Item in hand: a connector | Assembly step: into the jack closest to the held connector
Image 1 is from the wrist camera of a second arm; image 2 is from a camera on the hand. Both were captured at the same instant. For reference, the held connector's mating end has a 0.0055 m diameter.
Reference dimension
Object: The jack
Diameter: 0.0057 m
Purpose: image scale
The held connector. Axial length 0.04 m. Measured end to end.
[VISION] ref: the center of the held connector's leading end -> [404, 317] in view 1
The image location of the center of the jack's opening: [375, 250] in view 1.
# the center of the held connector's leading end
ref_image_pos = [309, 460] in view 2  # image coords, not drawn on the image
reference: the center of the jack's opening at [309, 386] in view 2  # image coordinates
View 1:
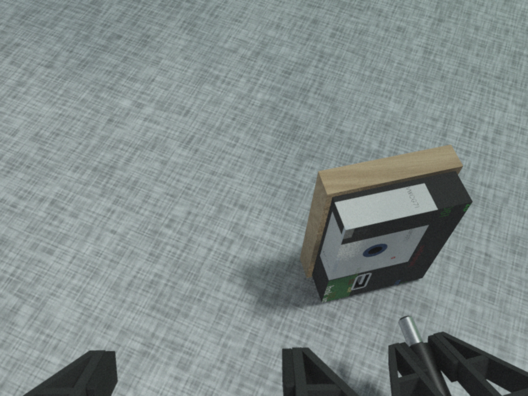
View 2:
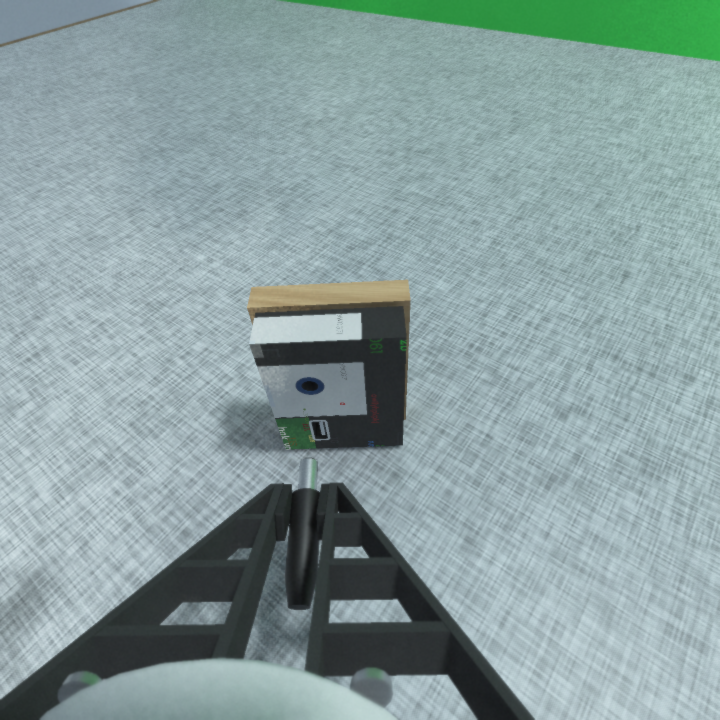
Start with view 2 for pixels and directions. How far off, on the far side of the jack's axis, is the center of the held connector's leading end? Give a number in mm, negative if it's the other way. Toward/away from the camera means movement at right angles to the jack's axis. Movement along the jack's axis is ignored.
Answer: 2
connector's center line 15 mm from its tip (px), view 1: [421, 358]
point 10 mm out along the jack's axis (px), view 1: [385, 273]
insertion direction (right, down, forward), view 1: [-0.26, -0.82, 0.51]
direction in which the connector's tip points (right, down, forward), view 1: [-0.26, -0.82, 0.51]
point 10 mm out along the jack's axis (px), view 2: [308, 410]
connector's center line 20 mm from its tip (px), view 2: [304, 525]
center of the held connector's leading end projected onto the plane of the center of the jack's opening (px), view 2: [314, 389]
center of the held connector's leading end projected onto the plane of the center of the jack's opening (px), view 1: [376, 252]
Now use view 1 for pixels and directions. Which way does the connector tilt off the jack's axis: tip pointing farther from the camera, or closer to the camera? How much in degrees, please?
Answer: 0°
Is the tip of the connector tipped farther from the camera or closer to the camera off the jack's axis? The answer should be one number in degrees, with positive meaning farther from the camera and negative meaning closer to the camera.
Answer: 0
